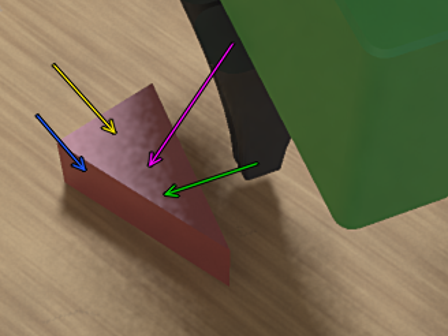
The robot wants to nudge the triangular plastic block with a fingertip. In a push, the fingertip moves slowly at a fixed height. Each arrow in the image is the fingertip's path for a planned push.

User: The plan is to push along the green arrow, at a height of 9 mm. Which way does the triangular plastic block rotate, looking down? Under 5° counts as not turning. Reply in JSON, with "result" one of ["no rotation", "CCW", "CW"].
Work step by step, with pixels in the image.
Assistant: The push goes from (256, 163) to (165, 194).
In the image, it goes mostly left.
The center of mass is at (146, 176).
The push's line passes below the center of mass.
Pushing left, below the center of mass, turns it clockwise.
Answer: {"result": "CW"}
